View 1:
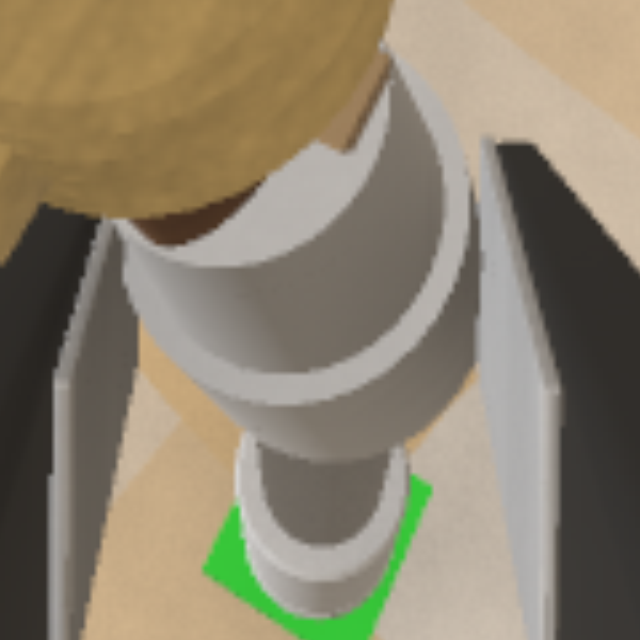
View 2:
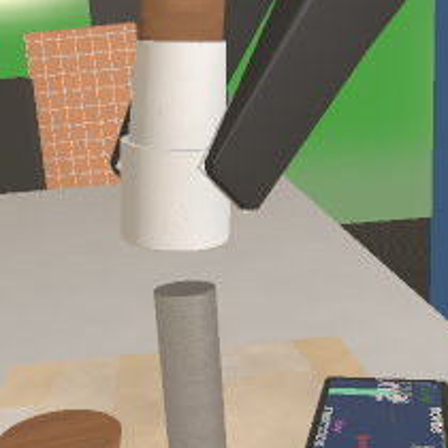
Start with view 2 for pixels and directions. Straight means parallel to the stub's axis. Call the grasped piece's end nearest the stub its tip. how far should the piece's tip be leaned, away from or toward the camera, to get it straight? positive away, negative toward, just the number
-7°
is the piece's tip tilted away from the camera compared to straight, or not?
yes
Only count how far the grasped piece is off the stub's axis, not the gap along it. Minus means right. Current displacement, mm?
1.4 mm
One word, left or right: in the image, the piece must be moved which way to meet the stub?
right
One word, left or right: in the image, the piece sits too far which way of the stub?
left
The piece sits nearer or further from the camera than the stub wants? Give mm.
Nearer, 0.9 mm.
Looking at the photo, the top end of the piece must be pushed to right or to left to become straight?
left
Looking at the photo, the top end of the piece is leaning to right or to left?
right
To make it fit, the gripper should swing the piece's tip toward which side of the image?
Right
